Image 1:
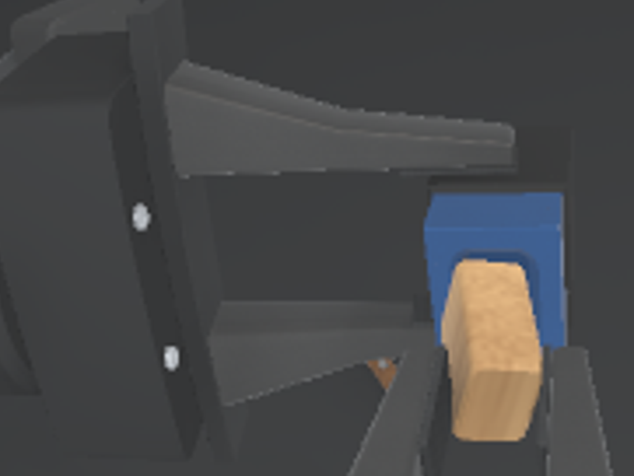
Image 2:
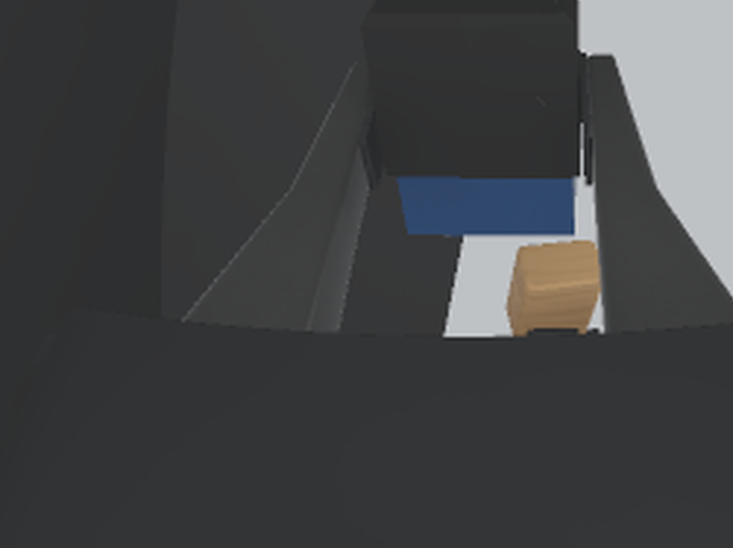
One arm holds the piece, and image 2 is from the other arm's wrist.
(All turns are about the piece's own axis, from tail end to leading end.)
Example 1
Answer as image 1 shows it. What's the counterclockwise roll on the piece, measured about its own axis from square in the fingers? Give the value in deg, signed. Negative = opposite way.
-17
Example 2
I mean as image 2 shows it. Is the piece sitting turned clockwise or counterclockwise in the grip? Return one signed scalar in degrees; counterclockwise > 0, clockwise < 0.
17
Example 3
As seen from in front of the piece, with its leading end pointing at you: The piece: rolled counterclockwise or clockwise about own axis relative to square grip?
Counterclockwise
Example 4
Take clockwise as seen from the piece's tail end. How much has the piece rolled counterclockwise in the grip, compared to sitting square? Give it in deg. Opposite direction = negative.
-17
